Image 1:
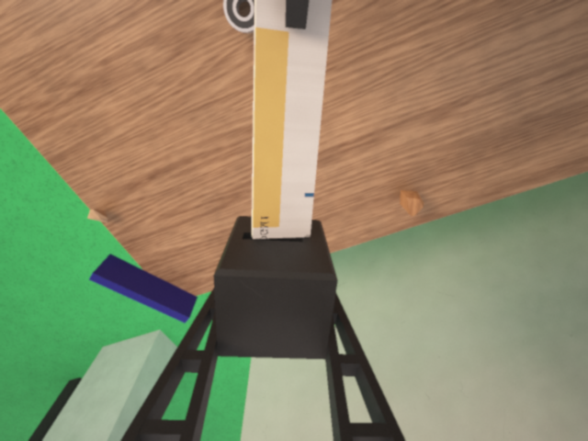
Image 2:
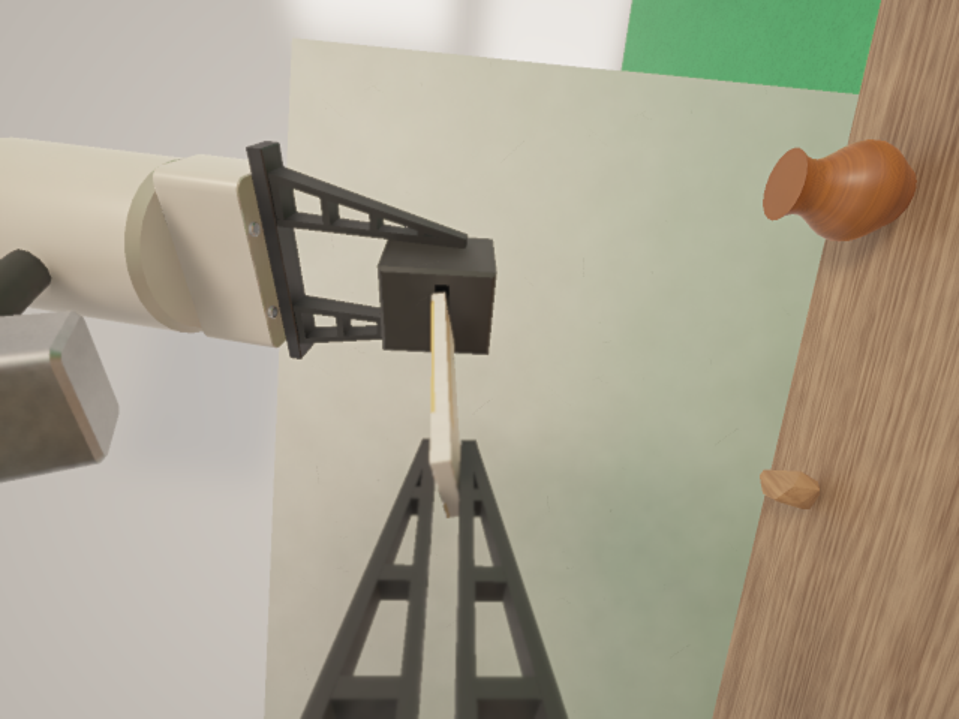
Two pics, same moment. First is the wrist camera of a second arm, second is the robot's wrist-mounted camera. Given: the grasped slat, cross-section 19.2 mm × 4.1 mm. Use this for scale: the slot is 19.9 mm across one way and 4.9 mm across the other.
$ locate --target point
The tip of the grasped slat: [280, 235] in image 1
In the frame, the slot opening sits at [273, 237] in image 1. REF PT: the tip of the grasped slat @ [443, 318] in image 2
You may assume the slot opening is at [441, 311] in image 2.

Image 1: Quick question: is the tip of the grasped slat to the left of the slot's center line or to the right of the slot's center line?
Right
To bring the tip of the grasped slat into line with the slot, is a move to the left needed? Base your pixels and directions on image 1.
Yes
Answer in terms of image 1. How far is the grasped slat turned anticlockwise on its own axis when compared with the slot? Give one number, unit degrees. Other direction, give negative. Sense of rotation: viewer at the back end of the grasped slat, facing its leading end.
11.2
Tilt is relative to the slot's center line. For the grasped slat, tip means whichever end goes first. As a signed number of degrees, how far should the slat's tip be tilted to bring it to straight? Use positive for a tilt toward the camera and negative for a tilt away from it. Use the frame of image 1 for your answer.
-3.4°
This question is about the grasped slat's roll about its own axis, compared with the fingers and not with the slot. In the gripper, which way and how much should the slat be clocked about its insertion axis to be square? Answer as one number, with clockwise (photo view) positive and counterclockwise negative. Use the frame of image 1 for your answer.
11.2°
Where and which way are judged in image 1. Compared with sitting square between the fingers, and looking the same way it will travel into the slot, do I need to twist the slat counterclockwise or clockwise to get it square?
clockwise
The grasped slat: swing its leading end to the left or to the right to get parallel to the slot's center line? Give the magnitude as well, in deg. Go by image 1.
Left, 0.2 degrees
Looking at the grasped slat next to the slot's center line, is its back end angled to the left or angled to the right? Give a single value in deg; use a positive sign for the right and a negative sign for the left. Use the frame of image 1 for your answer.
-0.2
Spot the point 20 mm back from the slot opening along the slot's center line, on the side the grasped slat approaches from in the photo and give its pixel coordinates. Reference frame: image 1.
[275, 178]
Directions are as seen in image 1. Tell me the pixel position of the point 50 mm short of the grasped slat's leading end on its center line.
[289, 68]
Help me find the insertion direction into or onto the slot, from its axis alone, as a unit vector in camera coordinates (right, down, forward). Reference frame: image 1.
[-0.07, 0.91, 0.40]
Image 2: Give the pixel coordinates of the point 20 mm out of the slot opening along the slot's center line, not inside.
[438, 343]
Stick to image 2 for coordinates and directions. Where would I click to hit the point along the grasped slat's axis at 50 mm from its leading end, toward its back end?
[446, 418]
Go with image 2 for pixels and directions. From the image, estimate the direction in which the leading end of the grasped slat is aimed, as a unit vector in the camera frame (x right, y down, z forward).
[-0.08, -0.58, 0.81]
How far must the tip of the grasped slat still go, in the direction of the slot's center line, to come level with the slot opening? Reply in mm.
0 mm
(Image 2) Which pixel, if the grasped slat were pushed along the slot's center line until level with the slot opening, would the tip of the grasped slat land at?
[443, 317]
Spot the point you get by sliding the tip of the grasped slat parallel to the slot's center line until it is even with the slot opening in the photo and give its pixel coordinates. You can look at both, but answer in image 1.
[280, 236]
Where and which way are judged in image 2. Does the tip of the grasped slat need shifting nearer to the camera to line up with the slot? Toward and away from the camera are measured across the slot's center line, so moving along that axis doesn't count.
Yes
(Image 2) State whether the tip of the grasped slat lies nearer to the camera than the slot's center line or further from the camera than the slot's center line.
Further
